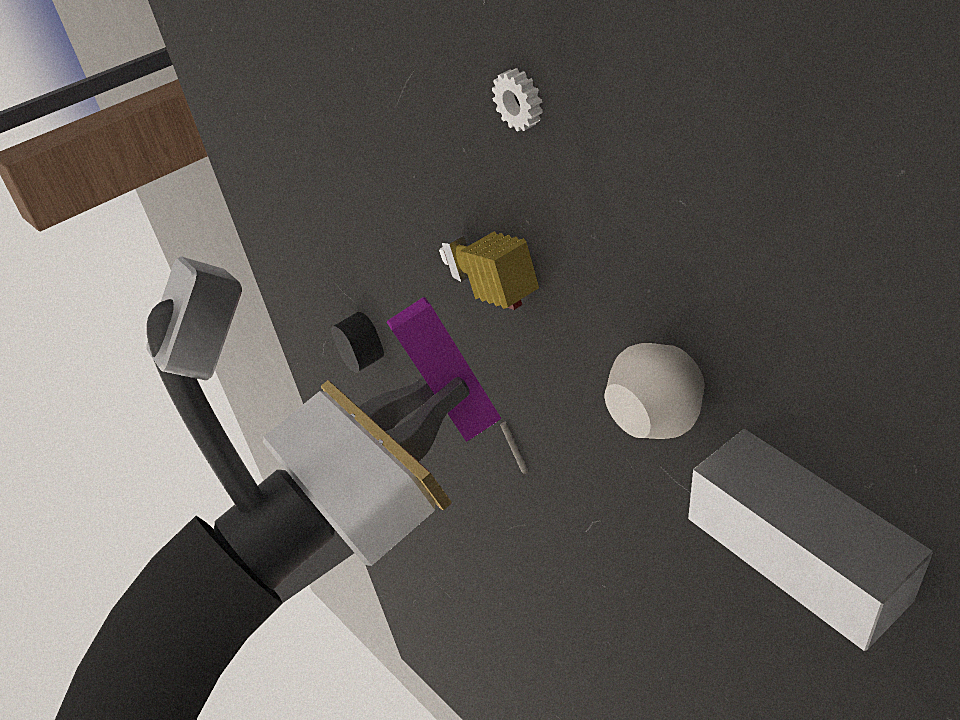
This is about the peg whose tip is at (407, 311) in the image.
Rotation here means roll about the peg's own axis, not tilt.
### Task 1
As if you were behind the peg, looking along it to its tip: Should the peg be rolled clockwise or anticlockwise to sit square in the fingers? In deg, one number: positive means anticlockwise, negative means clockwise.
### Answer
-11

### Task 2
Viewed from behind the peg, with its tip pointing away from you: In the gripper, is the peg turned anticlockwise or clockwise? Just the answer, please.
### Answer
anticlockwise
